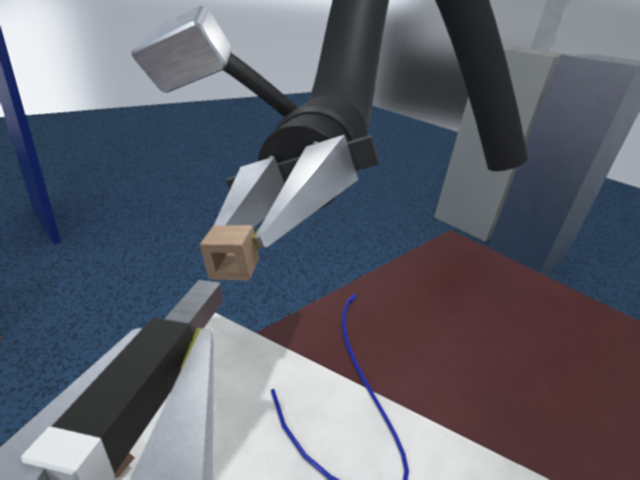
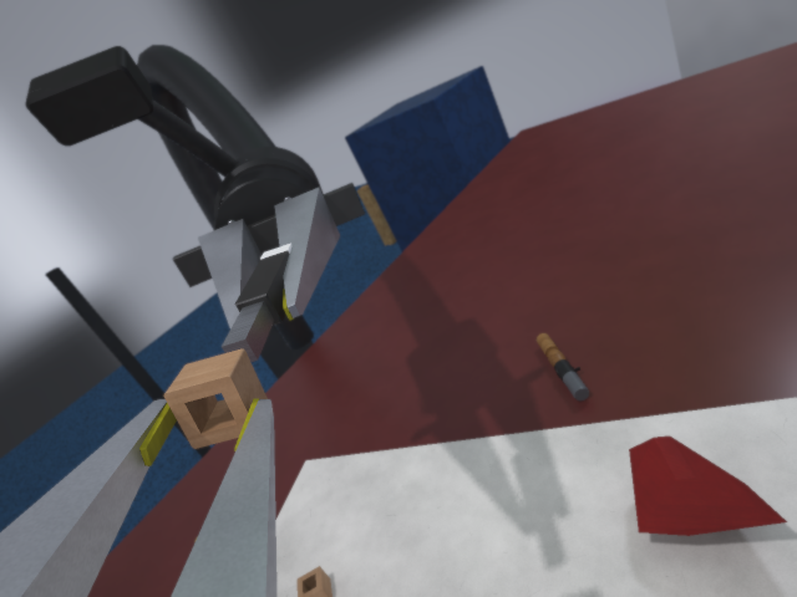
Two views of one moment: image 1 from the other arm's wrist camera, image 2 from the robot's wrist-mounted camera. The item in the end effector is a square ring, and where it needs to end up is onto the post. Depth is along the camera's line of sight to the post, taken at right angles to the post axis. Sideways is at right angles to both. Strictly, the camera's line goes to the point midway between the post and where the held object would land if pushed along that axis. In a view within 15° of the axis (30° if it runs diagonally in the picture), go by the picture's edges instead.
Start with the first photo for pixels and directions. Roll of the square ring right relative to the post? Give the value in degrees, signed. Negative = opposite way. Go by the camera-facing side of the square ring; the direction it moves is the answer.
-4
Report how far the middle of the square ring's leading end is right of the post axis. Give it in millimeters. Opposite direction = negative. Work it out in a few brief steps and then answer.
Leading end at [224, 262], post at [210, 291]
Gap along the axis ≈ 17.8 mm
Pushed straight on, it lands at [204, 286]
Its miss has a component of 7.5 px left
Scale that way ≈ 2.68 px/mm
Offset = 7.5 / 2.68 = 2.8 mm
So: -2.8
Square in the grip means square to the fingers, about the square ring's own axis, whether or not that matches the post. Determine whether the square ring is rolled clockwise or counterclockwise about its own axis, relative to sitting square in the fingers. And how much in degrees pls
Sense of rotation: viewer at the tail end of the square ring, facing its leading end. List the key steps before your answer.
Across its leading end, its midline runs from [204, 262] to [245, 263]
Square in the fingers, that would run from [206, 267] to [243, 258]
So it's rolled about 16° counterclockwise
So: counterclockwise, 16 deg
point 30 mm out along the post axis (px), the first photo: [241, 252]
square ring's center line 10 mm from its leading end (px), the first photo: [232, 249]
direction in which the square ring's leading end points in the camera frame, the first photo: [-0.15, 0.53, -0.83]
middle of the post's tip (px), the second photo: [239, 353]
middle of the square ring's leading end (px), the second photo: [227, 382]
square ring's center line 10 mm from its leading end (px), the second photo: [216, 402]
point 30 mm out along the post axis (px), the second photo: [208, 418]
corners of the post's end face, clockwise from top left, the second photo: [221, 346], [245, 339], [257, 360], [234, 367]
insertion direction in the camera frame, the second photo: [0.00, -0.47, 0.88]
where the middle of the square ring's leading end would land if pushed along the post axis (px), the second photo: [243, 347]
